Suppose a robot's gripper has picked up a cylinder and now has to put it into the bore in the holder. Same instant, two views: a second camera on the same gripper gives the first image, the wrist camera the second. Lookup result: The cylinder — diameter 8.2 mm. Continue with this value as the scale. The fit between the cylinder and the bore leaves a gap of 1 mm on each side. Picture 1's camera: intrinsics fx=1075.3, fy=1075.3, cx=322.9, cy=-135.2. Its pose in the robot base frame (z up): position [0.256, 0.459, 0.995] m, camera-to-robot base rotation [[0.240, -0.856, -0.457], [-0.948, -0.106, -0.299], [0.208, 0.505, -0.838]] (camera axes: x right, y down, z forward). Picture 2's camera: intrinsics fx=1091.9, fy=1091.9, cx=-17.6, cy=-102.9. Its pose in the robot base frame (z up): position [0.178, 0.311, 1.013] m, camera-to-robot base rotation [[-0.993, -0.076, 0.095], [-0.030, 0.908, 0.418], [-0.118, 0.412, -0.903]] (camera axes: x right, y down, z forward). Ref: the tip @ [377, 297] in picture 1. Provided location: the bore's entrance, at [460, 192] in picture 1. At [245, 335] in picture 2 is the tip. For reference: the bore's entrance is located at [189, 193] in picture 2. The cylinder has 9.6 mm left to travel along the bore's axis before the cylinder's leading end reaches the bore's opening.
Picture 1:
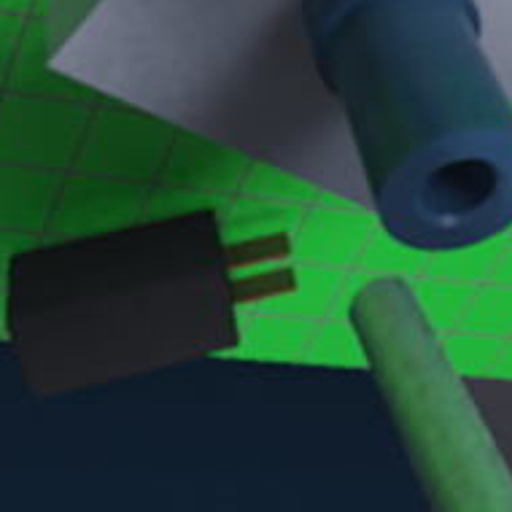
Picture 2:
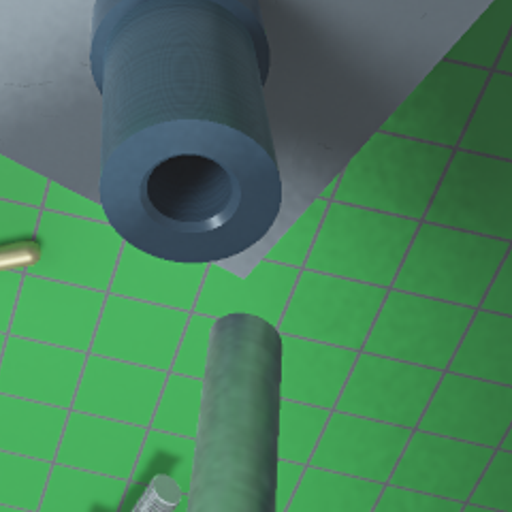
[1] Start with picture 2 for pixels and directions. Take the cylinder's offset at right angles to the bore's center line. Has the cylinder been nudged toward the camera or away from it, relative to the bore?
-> Away from it

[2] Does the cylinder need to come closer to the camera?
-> Yes.

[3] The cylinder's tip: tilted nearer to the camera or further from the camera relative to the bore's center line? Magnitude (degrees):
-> 5 degrees further

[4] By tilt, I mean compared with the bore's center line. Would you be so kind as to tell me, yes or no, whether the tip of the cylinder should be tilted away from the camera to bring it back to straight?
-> No

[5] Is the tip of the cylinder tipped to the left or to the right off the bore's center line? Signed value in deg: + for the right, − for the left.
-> 8

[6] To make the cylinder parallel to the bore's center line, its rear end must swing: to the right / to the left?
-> right

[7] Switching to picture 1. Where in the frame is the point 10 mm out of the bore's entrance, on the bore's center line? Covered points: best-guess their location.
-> [487, 257]

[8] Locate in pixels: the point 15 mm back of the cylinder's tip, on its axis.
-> [426, 400]

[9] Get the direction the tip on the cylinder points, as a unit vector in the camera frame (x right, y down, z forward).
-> [-0.30, -0.37, 0.88]

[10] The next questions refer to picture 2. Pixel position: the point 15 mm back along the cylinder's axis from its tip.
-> [237, 437]

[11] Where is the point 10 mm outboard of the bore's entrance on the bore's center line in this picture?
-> [194, 252]

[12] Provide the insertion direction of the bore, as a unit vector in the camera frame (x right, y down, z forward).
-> [0.12, -0.41, 0.90]

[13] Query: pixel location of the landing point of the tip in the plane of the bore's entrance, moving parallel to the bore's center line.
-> [238, 275]

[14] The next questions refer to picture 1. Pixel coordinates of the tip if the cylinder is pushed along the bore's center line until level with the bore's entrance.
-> [358, 232]

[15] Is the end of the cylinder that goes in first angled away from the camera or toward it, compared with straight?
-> away
